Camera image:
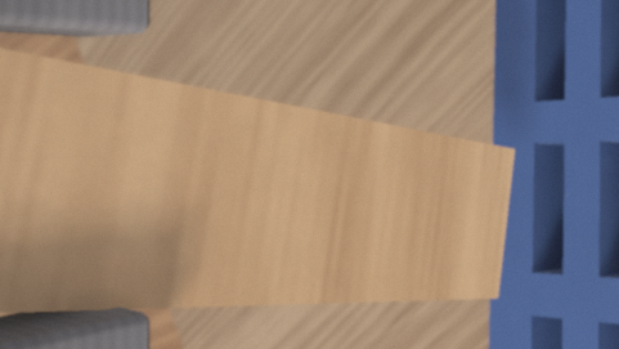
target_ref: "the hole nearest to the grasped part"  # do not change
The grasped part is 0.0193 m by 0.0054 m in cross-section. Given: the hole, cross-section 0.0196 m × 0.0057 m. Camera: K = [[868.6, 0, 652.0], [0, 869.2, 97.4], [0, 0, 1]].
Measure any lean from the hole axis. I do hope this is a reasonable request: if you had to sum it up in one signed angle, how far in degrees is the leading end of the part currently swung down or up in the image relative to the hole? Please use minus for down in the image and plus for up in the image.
-5°

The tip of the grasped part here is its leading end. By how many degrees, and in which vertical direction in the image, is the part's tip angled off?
5° down

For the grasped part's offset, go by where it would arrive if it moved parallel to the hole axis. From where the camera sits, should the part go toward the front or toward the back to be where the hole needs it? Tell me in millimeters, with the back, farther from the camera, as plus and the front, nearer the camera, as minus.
+3 mm

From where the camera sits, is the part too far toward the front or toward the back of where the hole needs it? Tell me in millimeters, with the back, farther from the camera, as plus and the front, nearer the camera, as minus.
-3 mm

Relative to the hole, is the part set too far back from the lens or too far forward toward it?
Too far forward toward the lens, 3 mm.

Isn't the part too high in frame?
No

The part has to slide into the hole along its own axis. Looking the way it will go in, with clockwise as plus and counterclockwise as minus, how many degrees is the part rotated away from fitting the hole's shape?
+3°

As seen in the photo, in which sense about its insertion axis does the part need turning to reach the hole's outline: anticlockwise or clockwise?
anticlockwise
